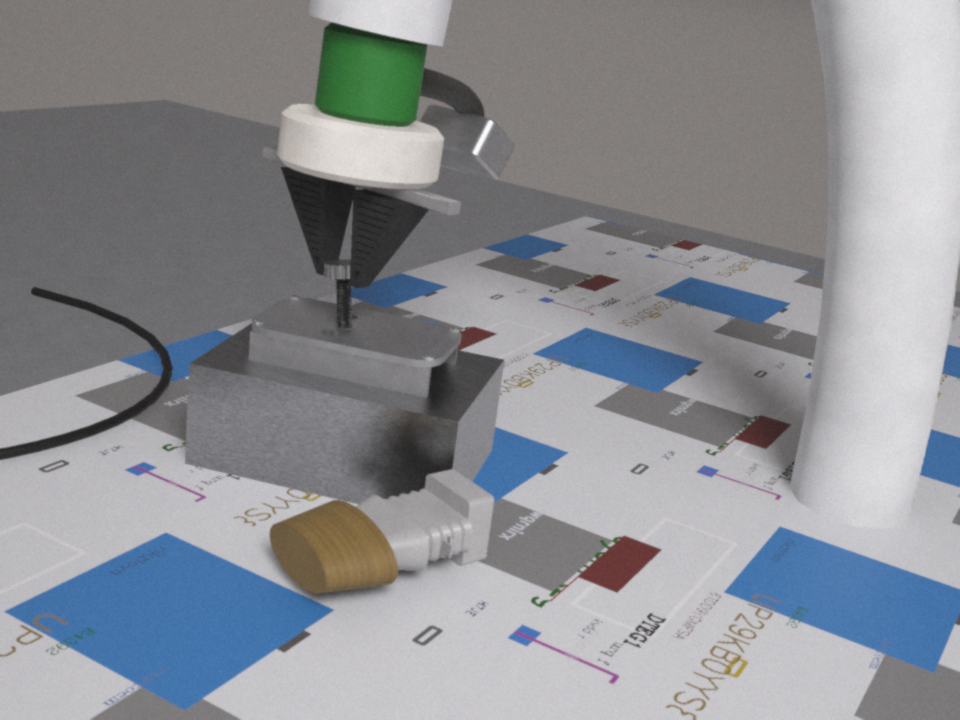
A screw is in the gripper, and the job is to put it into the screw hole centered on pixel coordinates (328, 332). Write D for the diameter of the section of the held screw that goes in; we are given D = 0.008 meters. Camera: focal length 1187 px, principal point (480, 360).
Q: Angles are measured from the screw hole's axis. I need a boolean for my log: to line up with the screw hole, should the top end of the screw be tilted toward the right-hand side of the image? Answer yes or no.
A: yes

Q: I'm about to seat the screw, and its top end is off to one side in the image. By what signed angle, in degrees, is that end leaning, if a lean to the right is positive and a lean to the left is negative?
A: -6.4°

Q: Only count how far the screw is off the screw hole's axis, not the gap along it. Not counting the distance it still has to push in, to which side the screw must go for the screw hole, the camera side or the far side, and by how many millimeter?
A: To the camera side, 7.2 mm.

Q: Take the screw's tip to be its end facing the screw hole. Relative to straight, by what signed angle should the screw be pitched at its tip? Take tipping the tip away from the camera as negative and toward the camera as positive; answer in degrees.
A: -6.0°

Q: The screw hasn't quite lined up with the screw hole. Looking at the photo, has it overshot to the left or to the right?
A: It has overshot to the right.

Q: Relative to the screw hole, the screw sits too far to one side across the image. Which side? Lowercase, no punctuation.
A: right

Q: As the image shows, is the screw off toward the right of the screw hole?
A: Yes
